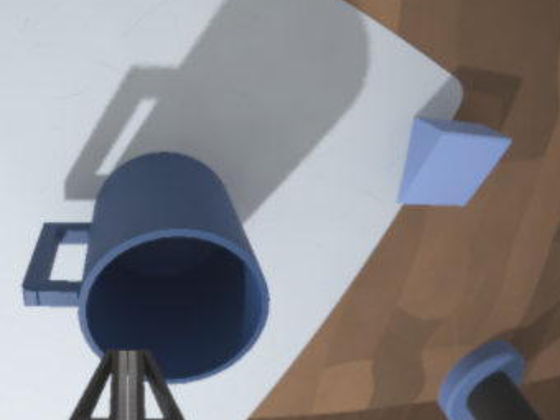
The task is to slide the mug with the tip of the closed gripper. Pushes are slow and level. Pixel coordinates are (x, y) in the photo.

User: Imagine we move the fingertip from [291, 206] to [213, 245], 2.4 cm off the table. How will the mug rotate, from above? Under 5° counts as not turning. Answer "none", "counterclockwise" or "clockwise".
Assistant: clockwise
